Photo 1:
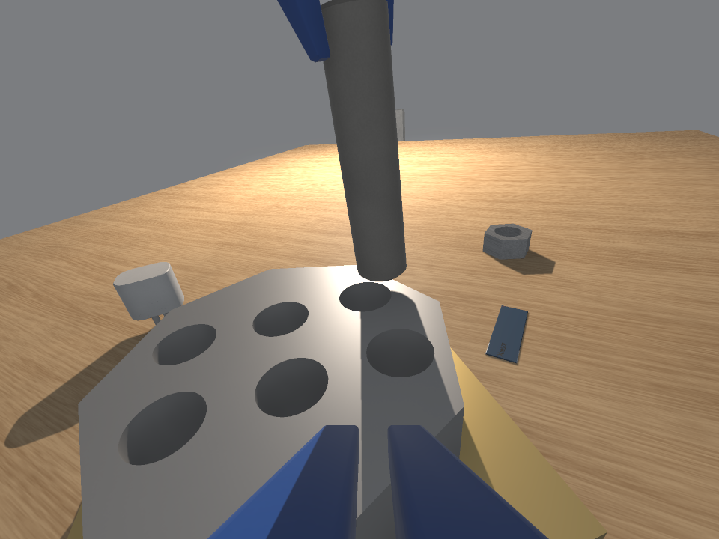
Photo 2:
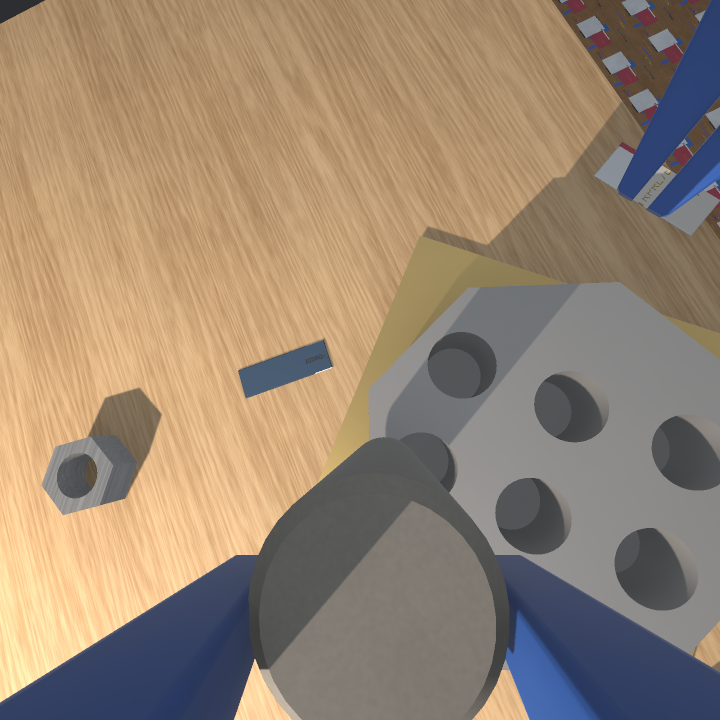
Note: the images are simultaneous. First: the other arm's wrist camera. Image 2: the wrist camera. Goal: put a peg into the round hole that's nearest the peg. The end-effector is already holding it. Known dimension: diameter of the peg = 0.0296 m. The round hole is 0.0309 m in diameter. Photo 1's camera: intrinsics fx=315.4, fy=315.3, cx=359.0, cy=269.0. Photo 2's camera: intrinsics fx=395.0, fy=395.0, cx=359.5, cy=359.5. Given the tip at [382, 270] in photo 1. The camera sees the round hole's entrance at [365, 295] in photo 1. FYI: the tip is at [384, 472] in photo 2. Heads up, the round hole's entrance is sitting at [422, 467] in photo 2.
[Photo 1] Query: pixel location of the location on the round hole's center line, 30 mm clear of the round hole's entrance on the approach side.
[360, 250]

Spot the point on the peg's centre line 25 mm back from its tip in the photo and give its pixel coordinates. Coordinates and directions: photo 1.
[377, 232]

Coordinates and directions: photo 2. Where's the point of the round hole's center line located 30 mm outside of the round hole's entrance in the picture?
[425, 476]

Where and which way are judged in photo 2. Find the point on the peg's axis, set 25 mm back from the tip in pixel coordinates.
[384, 481]

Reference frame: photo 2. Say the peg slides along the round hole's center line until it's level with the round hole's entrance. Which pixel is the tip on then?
[386, 469]

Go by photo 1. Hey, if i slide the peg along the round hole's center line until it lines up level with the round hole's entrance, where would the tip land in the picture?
[383, 284]

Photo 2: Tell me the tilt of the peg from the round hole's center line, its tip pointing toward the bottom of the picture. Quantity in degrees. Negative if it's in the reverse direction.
-0.3

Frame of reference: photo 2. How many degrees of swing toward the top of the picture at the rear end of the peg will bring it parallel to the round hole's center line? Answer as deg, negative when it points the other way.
+0.3

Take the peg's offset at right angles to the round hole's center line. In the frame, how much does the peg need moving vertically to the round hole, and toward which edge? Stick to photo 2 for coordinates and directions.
1 mm, toward the top edge

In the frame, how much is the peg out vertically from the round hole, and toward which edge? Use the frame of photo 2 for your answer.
1 mm, toward the bottom edge

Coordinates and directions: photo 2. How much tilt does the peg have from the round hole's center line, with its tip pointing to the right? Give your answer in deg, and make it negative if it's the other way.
-2.8

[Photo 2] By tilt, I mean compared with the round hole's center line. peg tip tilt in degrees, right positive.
-2.8

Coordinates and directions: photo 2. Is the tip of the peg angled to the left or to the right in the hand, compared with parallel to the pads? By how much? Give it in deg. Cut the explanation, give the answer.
2.3° right

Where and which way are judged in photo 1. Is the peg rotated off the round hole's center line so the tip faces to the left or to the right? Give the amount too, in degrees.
2.3° right

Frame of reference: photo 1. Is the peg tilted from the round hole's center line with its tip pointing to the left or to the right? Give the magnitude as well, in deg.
2.3° right

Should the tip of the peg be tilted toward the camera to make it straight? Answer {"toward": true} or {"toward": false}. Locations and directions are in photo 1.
{"toward": true}

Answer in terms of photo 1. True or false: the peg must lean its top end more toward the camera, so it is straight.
False

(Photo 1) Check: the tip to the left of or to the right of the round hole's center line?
right
